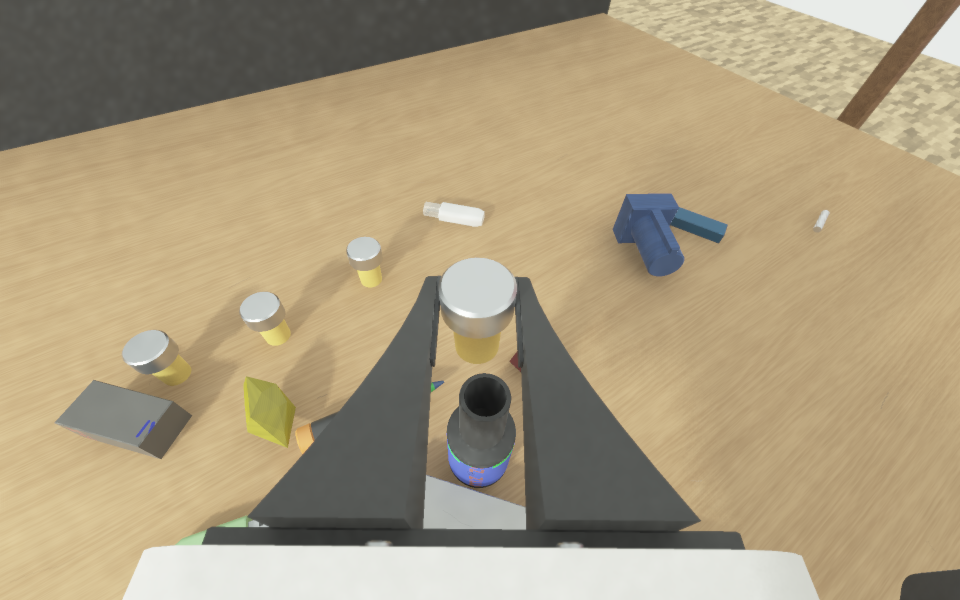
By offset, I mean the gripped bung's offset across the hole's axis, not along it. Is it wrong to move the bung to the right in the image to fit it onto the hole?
No
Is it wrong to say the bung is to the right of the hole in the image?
Yes
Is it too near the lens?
No
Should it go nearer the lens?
Yes
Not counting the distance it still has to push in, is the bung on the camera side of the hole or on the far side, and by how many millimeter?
On the far side, 5.0 mm.
